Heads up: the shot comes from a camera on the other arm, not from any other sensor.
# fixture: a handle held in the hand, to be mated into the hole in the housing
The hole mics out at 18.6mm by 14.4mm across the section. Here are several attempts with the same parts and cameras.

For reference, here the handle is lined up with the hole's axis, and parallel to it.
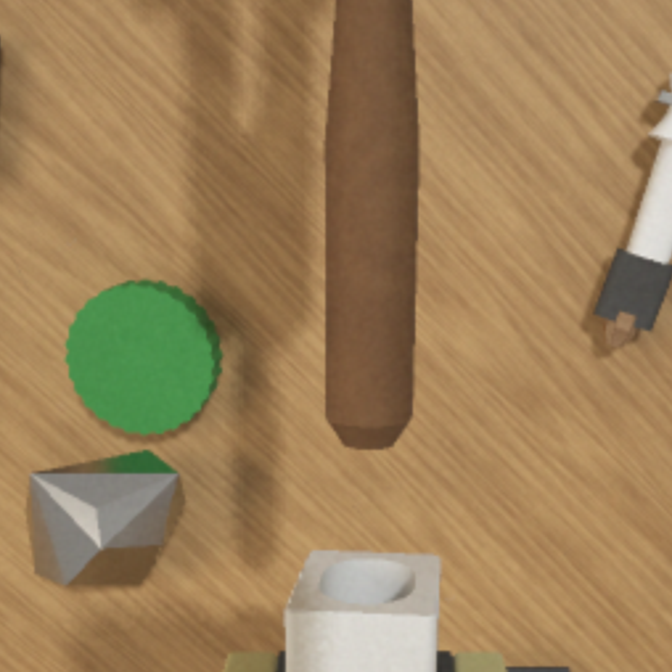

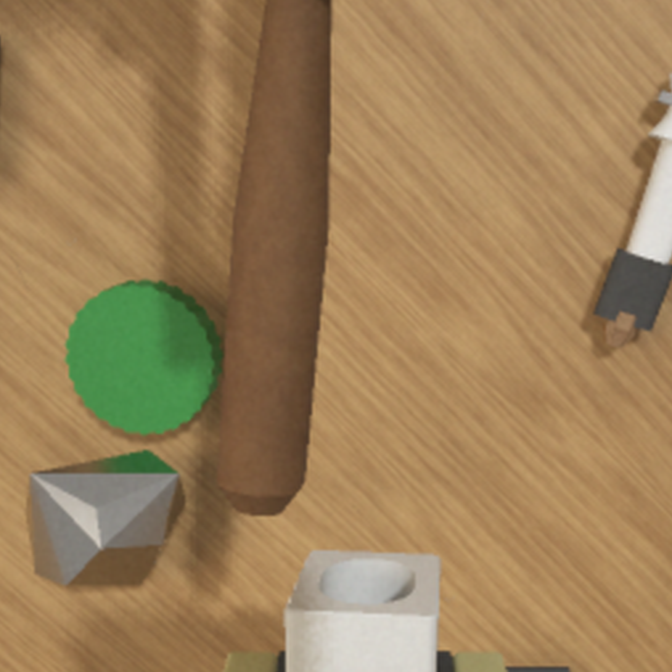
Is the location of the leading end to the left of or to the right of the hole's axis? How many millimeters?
left, 16.0 mm
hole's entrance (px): (367, 580)
